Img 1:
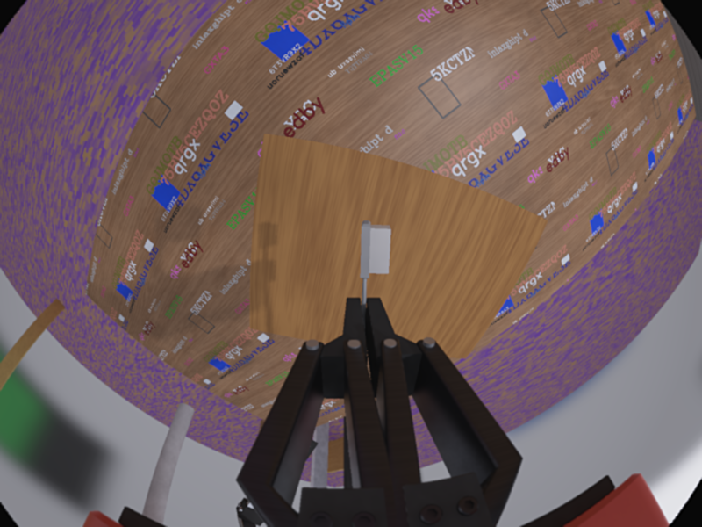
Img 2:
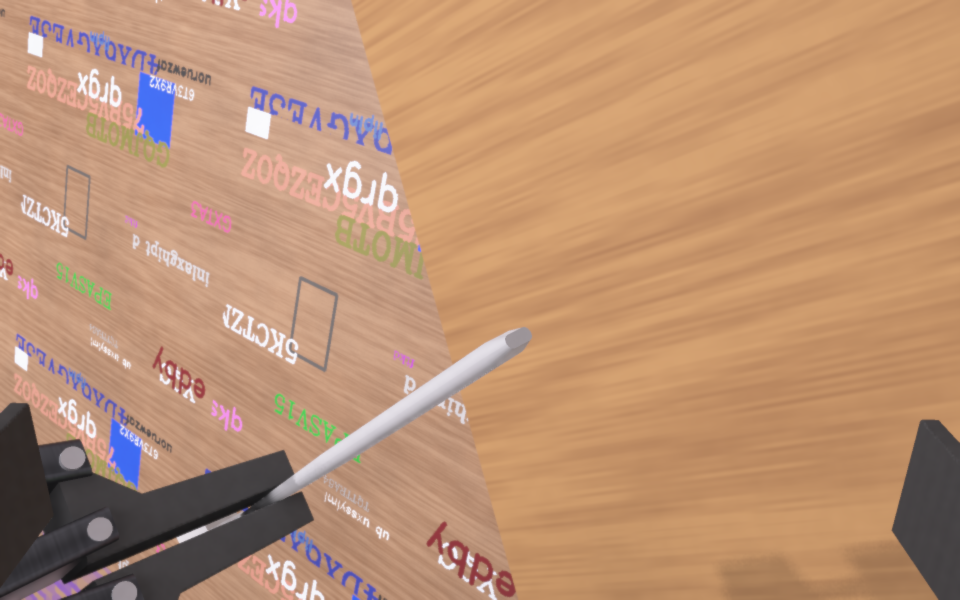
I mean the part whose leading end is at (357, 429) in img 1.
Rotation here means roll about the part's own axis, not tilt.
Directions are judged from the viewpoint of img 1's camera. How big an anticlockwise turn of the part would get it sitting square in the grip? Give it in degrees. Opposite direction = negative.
6
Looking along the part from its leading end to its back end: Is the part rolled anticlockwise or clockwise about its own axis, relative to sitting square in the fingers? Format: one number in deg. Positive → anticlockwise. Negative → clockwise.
6
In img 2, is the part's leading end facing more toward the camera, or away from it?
toward
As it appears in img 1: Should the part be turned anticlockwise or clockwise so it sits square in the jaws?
anticlockwise
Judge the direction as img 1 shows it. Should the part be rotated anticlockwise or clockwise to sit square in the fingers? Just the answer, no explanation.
anticlockwise
